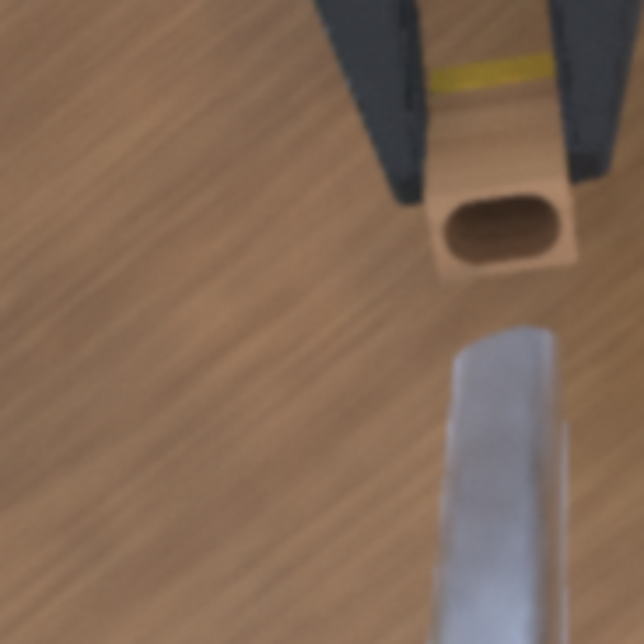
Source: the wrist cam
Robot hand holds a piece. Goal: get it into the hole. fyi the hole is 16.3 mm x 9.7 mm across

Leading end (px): [509, 346]
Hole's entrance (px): [502, 229]
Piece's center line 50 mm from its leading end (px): [499, 578]
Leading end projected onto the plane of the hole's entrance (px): [506, 258]
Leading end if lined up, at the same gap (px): [504, 315]
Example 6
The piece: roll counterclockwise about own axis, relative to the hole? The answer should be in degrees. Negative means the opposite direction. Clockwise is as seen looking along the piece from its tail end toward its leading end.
10
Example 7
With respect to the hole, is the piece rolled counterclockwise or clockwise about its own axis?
Counterclockwise
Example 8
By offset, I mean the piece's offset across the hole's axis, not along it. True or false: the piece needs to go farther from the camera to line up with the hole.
False
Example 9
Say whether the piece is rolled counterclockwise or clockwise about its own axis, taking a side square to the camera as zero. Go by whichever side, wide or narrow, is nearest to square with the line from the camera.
Counterclockwise
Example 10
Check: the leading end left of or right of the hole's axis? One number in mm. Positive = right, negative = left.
0.5
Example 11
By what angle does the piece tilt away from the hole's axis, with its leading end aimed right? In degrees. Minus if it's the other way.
2
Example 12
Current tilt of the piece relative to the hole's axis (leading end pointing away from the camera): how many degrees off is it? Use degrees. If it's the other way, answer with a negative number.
1
